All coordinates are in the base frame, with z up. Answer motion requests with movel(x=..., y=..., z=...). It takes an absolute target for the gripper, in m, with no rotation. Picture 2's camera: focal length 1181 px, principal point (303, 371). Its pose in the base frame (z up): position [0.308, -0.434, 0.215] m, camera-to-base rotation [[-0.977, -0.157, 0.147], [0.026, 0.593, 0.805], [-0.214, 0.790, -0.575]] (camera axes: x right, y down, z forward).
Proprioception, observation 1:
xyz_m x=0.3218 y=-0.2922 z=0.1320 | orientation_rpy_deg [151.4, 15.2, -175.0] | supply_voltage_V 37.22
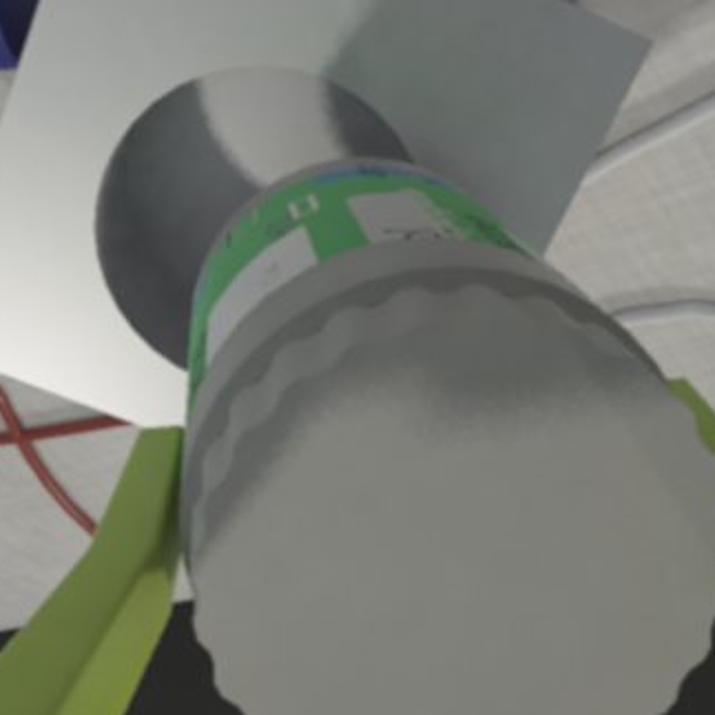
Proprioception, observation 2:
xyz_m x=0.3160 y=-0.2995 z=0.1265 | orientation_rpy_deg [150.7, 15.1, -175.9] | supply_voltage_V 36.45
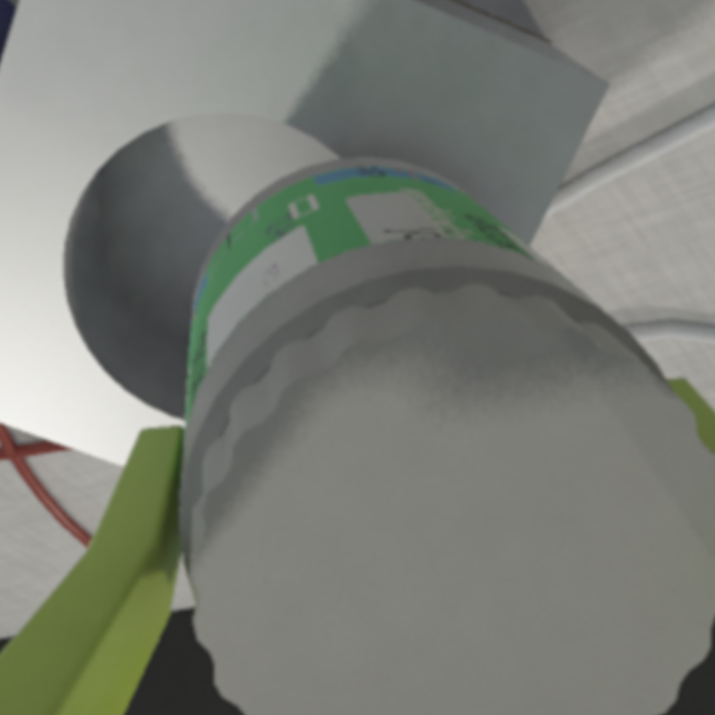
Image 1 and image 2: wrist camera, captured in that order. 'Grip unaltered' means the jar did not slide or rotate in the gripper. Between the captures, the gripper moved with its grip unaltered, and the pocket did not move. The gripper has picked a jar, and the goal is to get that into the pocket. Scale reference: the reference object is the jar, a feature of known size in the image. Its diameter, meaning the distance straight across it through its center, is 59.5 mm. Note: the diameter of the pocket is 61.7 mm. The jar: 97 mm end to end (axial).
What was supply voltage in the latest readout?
36.45 V

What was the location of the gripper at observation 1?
x=0.3218 y=-0.2922 z=0.1320

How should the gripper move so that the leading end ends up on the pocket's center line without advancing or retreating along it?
movel(x=0.3399, y=-0.3039, z=0.1292)

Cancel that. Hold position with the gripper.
movel(x=0.3160, y=-0.2995, z=0.1265)
